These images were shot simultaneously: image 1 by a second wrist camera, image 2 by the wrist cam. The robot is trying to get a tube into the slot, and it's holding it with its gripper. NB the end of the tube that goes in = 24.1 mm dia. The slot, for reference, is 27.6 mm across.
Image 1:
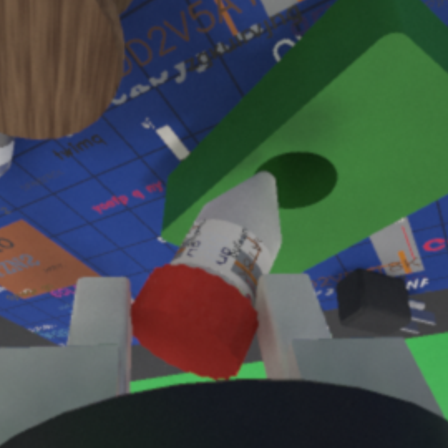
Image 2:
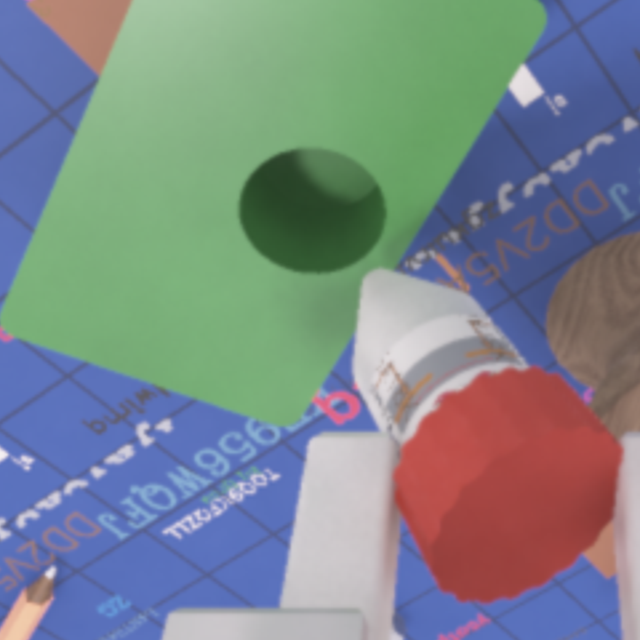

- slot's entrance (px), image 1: (293, 182)
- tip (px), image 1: (265, 179)
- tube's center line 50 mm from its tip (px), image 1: (198, 311)
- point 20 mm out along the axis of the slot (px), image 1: (296, 231)
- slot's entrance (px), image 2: (313, 213)
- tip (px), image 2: (377, 282)
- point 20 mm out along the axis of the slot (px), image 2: (303, 270)
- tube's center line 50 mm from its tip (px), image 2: (498, 464)
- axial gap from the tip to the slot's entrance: 9.4 mm
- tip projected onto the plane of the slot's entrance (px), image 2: (378, 255)
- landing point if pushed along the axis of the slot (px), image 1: (265, 156)
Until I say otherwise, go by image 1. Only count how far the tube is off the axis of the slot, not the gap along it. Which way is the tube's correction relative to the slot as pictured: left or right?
Right
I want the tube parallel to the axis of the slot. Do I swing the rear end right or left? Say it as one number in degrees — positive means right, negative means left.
19.8
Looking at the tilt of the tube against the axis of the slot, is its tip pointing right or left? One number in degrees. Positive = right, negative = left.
19.8
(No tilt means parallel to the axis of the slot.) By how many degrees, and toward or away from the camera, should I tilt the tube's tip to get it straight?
6.6 degrees, toward the camera.
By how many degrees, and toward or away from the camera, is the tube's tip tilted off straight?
6.6 degrees, away from the camera.
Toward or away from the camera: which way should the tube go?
Away from the camera
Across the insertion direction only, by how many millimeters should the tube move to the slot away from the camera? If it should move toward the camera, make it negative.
+12.9 mm
